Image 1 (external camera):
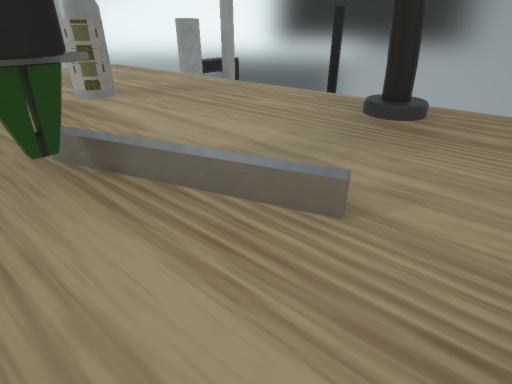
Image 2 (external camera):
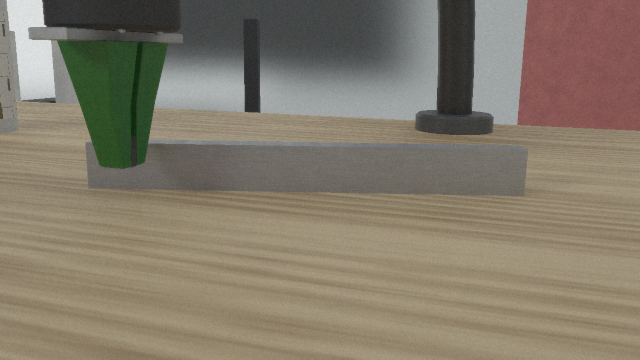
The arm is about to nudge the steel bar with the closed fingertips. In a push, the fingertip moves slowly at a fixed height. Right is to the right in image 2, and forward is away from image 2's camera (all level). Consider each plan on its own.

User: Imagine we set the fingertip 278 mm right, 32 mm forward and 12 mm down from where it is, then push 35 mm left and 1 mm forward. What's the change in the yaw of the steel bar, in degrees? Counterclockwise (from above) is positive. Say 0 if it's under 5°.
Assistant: 0

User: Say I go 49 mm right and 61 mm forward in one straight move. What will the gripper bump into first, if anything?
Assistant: The steel bar
